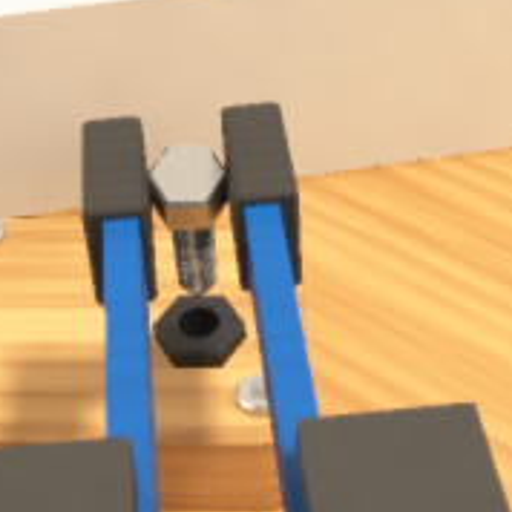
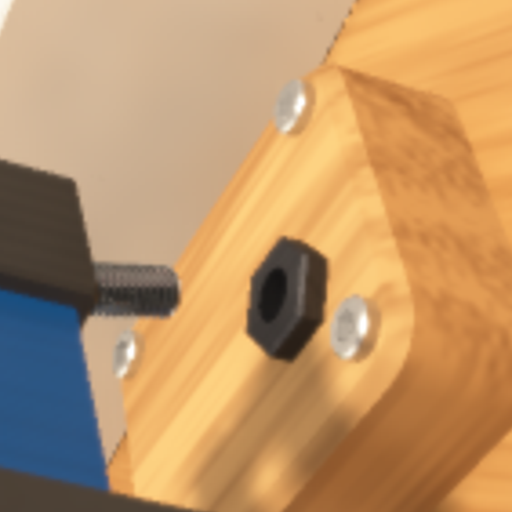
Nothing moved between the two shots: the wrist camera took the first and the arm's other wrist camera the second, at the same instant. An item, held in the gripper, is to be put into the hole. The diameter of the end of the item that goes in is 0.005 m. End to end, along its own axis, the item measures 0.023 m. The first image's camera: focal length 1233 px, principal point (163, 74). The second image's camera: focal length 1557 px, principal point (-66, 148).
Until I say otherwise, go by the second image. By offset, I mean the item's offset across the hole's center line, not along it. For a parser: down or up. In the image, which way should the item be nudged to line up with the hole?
up
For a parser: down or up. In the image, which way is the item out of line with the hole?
down
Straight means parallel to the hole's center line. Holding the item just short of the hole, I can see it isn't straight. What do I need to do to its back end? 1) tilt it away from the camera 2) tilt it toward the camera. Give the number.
1
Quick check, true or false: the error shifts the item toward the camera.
True
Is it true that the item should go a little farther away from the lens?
Yes
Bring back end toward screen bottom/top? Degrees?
Toward screen top, 9.8°
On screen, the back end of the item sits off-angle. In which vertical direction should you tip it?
Up
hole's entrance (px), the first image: (198, 322)
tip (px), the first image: (197, 277)
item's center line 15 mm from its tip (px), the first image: (191, 212)
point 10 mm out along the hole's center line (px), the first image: (192, 265)
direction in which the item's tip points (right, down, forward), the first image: [0.07, 0.61, 0.79]
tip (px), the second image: (166, 291)
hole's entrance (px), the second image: (272, 294)
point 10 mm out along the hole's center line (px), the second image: (177, 270)
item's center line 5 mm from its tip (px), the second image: (121, 290)
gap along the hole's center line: 12.2 mm
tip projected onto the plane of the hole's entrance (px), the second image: (285, 322)
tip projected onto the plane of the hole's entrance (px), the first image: (204, 347)
